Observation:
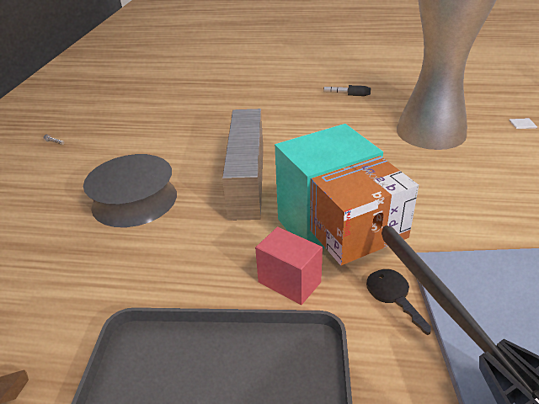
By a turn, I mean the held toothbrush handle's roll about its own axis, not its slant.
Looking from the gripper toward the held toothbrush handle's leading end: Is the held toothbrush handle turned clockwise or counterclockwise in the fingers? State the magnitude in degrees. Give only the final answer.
Clockwise, 16°

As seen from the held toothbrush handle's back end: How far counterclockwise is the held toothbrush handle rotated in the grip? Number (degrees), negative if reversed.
-16

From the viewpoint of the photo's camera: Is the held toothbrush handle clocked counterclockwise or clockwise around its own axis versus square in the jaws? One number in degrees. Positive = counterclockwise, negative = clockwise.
-16

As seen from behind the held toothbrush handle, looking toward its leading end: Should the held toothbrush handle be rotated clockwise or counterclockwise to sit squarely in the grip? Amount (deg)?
Counterclockwise, 16°
